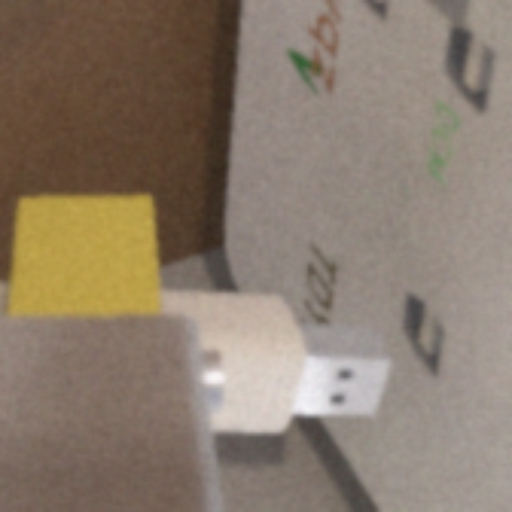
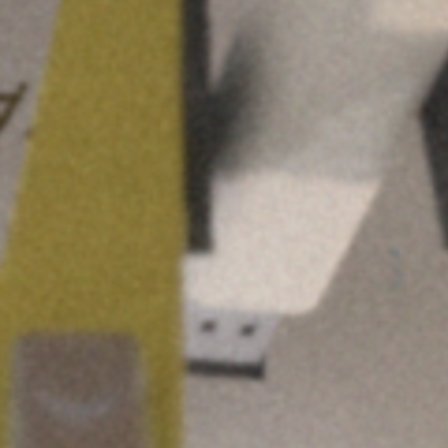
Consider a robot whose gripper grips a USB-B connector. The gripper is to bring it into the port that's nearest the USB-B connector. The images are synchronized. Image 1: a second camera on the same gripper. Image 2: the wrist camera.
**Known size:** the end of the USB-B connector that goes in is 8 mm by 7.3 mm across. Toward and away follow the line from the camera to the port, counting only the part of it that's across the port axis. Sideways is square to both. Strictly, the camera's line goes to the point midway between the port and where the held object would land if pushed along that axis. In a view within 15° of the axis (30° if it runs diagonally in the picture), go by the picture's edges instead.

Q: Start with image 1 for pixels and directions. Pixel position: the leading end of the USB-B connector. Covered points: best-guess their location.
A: [372, 365]
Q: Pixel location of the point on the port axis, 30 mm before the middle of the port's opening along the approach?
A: [206, 401]
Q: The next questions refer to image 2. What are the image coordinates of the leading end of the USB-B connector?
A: [212, 324]
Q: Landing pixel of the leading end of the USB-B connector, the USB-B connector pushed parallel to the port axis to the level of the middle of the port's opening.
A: [212, 354]
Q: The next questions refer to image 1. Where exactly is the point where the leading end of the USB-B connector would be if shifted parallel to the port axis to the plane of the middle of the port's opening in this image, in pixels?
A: [429, 346]
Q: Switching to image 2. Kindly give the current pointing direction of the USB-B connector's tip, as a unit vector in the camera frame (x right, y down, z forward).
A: [-0.21, 0.70, 0.68]
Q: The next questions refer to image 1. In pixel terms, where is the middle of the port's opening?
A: [422, 331]
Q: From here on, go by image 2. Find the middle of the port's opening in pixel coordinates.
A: [222, 337]
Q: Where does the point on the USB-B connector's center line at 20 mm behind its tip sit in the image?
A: [266, 199]
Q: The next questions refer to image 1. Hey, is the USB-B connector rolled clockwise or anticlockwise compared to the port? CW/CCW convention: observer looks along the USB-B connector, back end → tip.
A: anticlockwise
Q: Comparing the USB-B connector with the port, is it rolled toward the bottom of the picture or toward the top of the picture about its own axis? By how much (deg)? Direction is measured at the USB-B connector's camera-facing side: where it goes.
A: 6° up
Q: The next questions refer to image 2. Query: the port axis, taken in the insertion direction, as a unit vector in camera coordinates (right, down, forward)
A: [0.01, 0.59, 0.81]
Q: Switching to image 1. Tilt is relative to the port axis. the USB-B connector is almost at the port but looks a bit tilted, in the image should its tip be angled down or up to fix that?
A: its tip should be angled up.
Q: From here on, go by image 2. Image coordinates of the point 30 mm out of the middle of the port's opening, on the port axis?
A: [223, 207]
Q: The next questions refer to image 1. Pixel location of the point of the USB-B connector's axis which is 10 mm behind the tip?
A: [296, 363]
